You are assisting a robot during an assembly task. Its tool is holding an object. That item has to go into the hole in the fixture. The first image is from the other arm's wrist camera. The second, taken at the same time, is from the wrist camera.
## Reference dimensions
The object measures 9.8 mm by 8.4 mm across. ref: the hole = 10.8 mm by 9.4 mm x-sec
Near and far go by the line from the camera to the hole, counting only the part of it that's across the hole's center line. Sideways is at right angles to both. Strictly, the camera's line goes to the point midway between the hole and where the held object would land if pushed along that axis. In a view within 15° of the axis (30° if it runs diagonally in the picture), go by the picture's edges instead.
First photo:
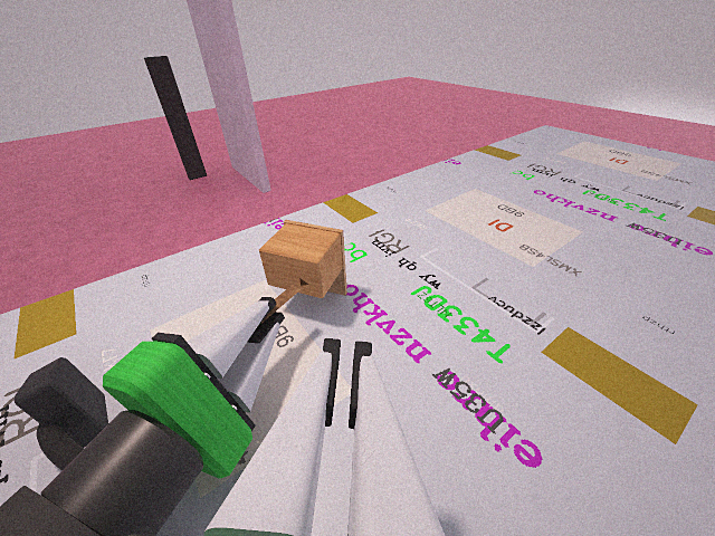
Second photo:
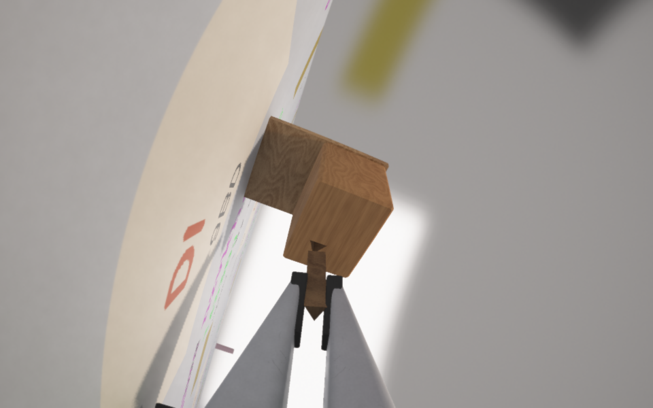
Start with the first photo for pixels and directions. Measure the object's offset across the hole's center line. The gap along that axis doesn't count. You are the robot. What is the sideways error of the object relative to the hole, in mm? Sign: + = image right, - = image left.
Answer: -1 mm

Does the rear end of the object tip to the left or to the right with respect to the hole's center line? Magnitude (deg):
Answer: Left, 11 degrees

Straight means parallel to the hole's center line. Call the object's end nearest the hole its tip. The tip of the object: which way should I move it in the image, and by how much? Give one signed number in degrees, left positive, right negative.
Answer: 11°

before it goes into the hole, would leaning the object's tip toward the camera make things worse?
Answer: yes

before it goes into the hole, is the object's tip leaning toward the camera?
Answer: yes

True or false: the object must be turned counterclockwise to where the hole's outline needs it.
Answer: False

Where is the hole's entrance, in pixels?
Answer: (303, 282)

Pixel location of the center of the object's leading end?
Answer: (296, 288)

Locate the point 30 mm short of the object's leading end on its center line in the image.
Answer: (272, 309)

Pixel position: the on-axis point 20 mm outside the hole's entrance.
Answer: (292, 297)

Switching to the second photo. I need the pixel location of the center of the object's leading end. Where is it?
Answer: (316, 255)

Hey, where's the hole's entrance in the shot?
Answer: (316, 246)

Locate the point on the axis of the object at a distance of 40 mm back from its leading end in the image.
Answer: (315, 298)

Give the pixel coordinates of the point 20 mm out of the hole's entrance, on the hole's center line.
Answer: (313, 270)

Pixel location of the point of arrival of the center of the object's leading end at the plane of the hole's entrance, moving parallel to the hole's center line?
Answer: (317, 244)

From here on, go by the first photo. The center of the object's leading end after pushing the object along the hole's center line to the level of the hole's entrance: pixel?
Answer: (301, 282)

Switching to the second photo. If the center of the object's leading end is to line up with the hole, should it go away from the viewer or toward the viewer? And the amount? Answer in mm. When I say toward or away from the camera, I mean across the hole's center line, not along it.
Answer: Away, 2 mm

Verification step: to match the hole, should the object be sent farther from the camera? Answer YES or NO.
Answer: YES

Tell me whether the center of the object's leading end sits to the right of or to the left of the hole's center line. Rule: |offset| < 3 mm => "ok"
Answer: ok
